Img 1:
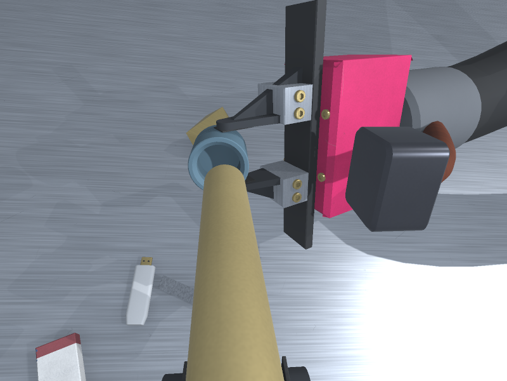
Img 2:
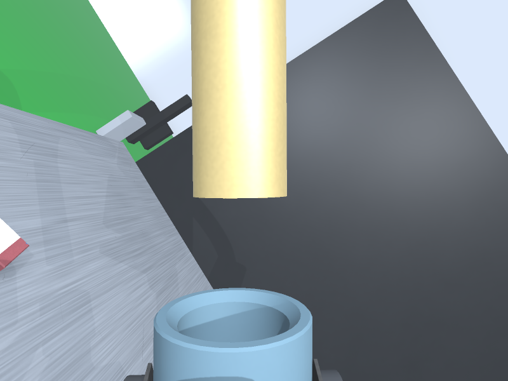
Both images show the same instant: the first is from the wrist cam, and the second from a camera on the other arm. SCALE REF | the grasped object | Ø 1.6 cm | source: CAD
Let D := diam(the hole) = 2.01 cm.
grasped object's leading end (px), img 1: (224, 183)
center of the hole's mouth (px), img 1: (218, 167)
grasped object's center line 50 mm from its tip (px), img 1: (229, 268)
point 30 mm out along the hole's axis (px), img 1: (215, 196)
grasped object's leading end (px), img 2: (240, 196)
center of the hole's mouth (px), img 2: (234, 310)
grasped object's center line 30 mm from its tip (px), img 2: (238, 19)
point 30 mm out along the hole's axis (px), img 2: (235, 145)
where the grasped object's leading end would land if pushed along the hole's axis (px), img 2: (239, 317)
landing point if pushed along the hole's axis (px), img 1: (225, 164)
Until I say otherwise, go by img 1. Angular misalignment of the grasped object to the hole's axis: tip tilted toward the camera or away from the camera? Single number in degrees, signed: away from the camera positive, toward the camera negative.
-1
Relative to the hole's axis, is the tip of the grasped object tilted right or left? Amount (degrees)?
left, 2°
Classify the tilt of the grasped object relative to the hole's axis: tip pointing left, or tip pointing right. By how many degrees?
left, 2°
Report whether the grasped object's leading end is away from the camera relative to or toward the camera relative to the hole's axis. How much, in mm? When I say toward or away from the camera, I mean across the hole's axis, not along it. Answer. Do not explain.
toward, 1 mm
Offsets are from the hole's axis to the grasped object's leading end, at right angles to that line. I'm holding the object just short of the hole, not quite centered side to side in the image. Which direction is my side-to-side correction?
Leftward.
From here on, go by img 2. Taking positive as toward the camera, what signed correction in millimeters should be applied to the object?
-3 mm
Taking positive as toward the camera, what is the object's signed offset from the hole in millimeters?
+3 mm
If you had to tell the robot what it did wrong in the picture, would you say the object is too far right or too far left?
I'd say it's too far right.
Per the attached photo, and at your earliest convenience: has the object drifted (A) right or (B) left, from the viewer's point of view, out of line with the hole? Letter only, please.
A
